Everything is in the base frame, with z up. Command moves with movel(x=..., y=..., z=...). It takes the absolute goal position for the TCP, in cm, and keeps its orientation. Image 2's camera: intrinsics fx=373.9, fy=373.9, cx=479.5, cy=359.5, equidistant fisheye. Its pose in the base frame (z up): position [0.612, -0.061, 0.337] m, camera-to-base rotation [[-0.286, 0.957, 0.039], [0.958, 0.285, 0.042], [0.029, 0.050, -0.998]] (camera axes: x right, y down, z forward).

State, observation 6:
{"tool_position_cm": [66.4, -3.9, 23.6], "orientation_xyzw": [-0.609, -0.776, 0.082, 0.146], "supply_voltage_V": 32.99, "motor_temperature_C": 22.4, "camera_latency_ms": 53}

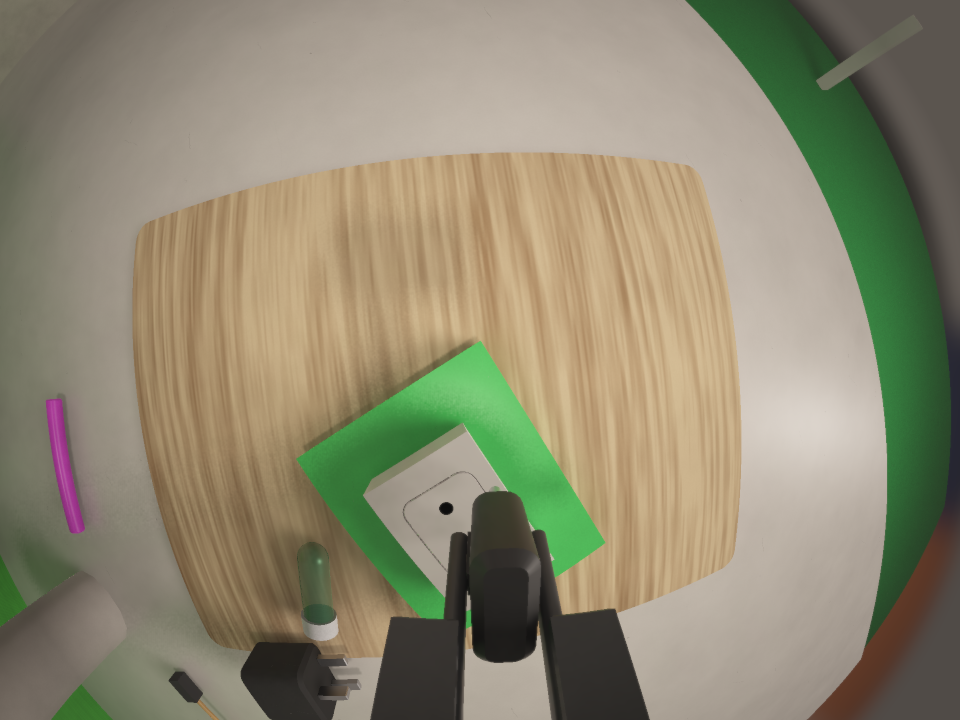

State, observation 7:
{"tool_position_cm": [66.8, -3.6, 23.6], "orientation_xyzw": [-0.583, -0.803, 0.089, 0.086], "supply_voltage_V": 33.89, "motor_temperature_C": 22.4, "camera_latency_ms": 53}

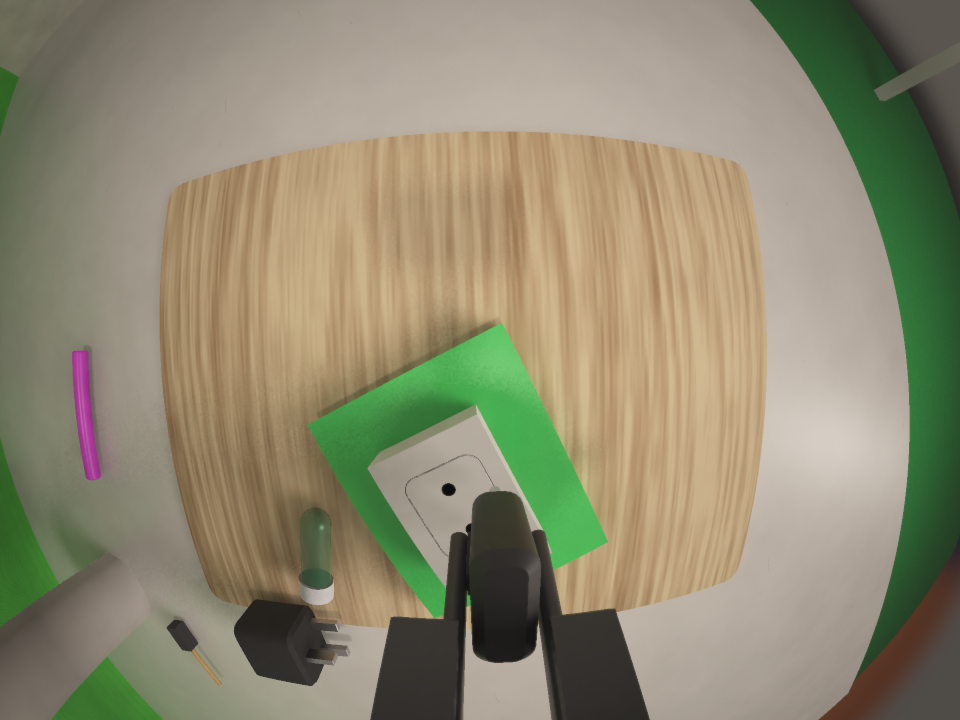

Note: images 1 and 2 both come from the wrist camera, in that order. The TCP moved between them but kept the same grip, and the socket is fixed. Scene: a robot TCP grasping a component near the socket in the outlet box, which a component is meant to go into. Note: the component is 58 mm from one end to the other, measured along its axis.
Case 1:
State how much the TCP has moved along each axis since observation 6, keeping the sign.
[0.4, 0.3, 0.0]
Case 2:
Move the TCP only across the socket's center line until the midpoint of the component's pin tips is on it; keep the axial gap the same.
movel(x=67.3, y=-4.8, z=23.6)
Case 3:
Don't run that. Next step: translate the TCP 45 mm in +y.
movel(x=66.8, y=0.9, z=23.6)
